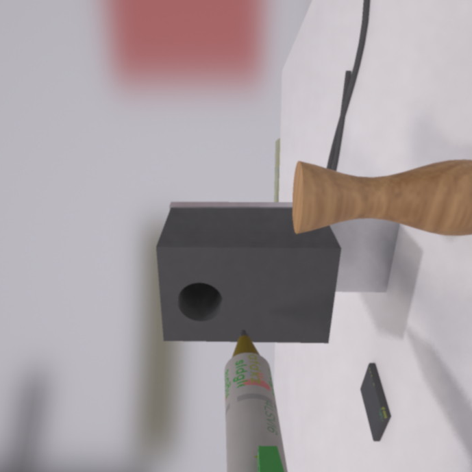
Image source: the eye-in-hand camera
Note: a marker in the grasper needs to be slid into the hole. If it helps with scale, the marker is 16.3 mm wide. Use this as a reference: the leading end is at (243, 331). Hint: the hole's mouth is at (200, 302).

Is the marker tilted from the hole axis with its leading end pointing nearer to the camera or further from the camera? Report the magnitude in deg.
1 degree further

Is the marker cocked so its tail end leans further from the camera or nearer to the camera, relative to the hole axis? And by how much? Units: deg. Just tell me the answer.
1 degree nearer

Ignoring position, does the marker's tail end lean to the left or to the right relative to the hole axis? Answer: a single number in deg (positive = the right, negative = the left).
2

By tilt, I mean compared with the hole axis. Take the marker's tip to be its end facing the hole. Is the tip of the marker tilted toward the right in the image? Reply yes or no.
no

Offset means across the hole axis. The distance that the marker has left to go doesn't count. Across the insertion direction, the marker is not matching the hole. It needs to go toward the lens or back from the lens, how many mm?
Toward the lens, 4 mm.

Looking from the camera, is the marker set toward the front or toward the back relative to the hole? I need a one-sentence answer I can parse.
It is set toward the back.
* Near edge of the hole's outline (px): (200, 282)
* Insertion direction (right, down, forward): [0.03, -0.46, 0.89]
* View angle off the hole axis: 33 degrees
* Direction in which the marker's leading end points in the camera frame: [0.00, -0.44, 0.90]
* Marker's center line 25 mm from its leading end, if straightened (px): (244, 373)
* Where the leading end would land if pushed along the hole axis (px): (242, 312)
